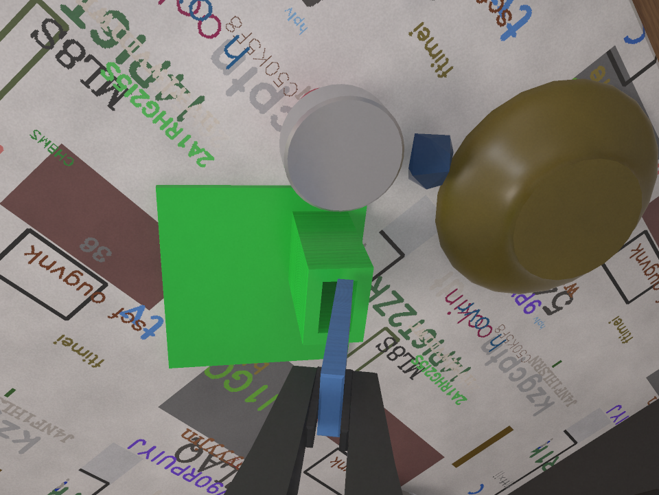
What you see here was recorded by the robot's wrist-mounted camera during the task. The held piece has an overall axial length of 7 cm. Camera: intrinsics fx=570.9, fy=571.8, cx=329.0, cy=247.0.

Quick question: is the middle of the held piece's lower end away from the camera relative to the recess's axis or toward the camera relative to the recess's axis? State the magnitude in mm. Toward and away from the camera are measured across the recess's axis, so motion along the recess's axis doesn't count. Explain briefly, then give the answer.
Tip at (344, 300), recess at (337, 307)
Gap along the axis ≈ 6.9 mm
Pushed straight in, it lands at (340, 289)
Its miss has a component of 16.7 px toward the camera
Scale that way ≈ 2.22 px/mm
Offset = 16.7 / 2.22 = 7.5 mm
Answer: Toward, 7.5 mm

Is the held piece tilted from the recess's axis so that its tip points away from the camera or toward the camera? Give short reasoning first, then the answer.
Tip at (344, 300)
50 mm back along its center line: (335, 366)
If it were straight, that would be at (381, 408)
The difference has a component of 45.0 px toward the camera
At about 2.67 px/mm, that's 45.0 / 2.67 = 16.9 mm
Its back end leans asin(16.9 / 50) = 20° that way, so its tip points away from the camera
Answer: Away

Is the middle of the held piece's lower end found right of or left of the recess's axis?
Right

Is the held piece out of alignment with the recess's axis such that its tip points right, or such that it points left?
Right
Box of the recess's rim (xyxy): [317, 280, 357, 333]
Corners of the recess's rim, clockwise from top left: (322, 281), (357, 280), (350, 331), (317, 333)
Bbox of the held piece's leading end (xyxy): [336, 279, 351, 320]
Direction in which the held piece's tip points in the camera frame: [0.07, -0.25, 0.97]
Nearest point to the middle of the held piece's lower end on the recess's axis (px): (341, 319)
